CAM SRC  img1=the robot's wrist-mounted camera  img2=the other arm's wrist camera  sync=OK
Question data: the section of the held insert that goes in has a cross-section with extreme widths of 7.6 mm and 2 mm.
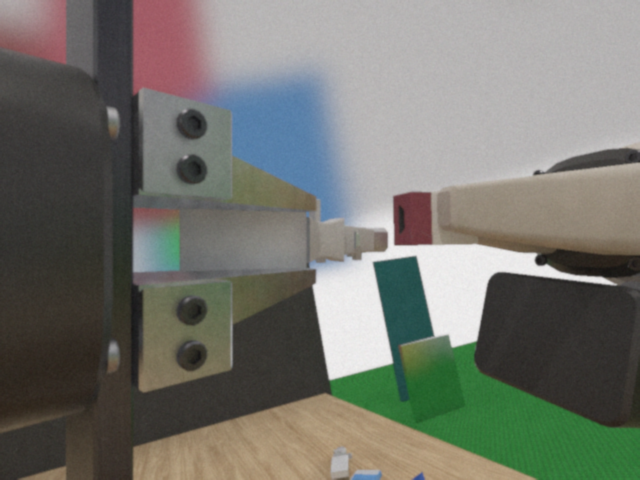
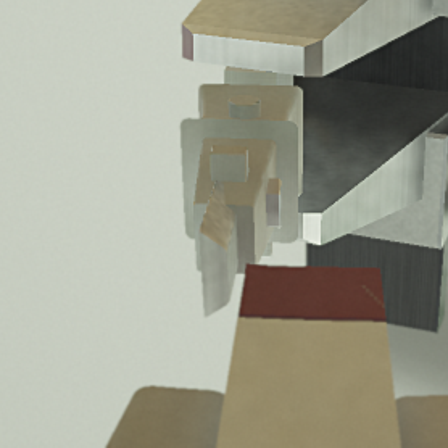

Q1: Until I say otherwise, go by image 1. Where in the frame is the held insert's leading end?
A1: (386, 240)
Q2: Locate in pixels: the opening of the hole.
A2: (401, 219)
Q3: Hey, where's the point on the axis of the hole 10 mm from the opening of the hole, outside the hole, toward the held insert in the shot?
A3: (371, 219)
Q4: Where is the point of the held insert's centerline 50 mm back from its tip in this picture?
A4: (216, 240)
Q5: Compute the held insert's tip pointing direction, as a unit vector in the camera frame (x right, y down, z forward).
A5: [0.92, 0.00, 0.40]
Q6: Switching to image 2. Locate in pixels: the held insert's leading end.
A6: (214, 276)
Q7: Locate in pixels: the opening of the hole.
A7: (311, 348)
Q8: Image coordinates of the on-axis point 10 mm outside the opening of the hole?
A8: (312, 280)
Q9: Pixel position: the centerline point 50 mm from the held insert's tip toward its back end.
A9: (269, 75)
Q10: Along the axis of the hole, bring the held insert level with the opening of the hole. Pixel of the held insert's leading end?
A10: (213, 281)
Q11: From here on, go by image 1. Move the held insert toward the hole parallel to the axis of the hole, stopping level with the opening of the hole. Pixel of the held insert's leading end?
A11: (388, 239)
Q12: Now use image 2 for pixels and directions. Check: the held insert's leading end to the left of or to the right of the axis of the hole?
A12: Left
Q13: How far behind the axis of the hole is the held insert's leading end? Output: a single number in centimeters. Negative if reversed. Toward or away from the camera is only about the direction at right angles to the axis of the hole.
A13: -0.49
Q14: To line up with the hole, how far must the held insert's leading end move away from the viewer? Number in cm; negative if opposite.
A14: 0.49
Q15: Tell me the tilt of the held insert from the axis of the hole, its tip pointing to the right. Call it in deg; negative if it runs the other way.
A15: -0.9
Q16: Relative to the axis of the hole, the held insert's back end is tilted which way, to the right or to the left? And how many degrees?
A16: Right, 0.9°
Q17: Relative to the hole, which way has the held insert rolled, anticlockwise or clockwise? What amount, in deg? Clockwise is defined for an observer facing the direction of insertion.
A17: Clockwise, 1.1°
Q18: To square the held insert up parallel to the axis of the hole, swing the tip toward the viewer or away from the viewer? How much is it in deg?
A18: Away, 0.4°
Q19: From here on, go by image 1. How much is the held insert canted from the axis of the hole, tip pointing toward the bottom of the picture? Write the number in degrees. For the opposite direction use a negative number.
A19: 0.6
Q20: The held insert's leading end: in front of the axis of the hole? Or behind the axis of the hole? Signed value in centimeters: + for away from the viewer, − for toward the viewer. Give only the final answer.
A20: 0.68
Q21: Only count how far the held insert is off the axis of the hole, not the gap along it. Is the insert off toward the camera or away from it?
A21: away
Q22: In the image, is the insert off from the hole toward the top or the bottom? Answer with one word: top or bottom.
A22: bottom
